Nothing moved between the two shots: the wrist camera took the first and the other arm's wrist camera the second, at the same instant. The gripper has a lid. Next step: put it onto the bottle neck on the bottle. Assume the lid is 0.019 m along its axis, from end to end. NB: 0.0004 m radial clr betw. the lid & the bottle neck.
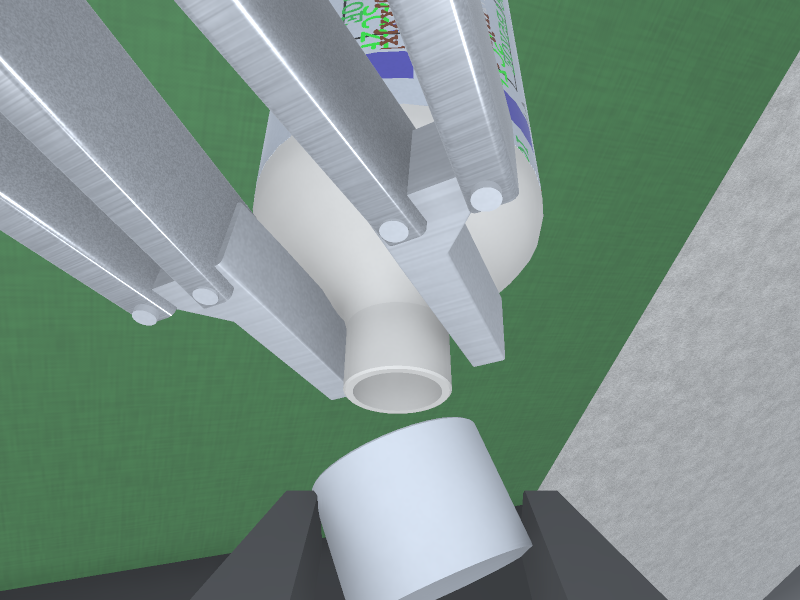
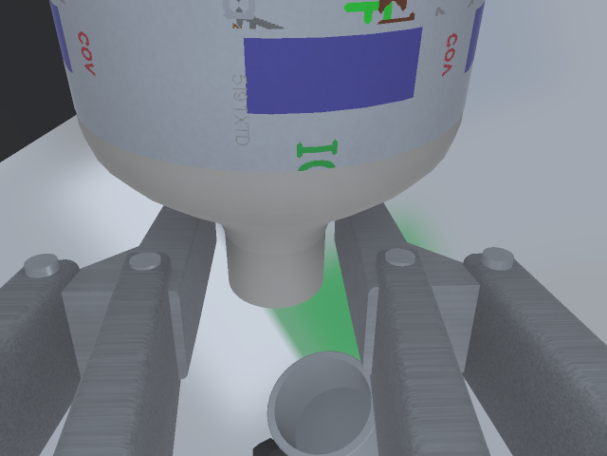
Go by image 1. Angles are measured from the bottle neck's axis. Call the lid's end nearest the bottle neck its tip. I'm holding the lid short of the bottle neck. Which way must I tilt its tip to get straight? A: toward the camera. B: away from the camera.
B

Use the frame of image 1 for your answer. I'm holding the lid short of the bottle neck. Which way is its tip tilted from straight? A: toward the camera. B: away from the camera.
A

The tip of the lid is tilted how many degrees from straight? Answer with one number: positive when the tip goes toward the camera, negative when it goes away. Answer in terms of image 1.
+2°

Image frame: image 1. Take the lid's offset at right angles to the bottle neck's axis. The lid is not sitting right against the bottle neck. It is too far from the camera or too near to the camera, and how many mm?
Too near to the camera, by 22 mm.

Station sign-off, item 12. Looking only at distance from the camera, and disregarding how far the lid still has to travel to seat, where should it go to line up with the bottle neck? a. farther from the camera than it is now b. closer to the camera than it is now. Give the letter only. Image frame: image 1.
a

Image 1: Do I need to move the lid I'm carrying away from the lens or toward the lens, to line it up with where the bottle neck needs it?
I need to move it away from the lens.

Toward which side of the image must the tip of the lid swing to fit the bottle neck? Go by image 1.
Right
